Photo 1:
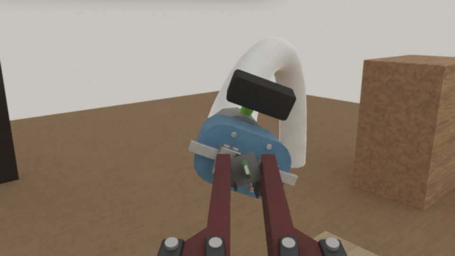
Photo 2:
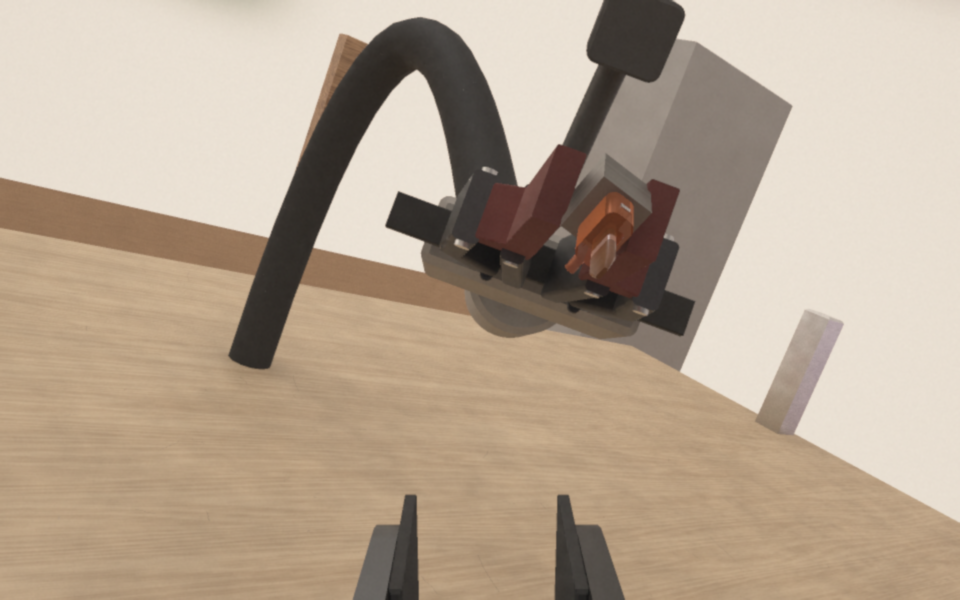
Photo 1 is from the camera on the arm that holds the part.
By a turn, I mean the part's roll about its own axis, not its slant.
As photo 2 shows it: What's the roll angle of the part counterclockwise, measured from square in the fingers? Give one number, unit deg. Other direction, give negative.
-17

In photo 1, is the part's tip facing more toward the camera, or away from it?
away

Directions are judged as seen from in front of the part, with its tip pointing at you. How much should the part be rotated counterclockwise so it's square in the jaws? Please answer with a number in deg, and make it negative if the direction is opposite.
17
